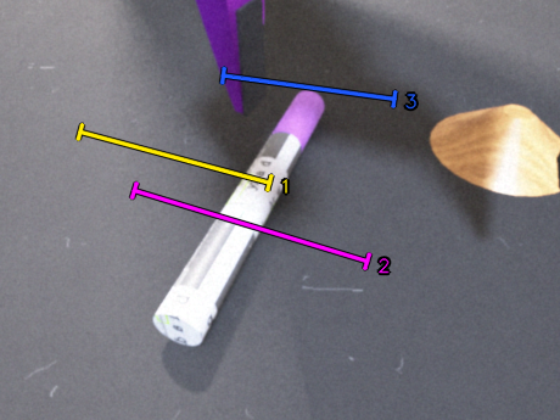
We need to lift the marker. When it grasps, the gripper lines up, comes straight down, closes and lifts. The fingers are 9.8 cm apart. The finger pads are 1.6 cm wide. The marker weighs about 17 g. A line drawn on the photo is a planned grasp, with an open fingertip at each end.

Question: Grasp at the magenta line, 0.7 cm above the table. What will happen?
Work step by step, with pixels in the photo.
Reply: Open fingertips: (134, 190) and (367, 261)
Way in: clear.
The fingers overlap it by 0.9 cm from their tips.
Width at the pads: 1.6 cm
Once gripped, the pads press on it head-on.
Weight: about 17 g
Center of mass: (261, 186), 2.2 cm horizontally from the middle of where it's gripped
The pads can hold that.
Answer: It's held firmly, and lifts cleanly.
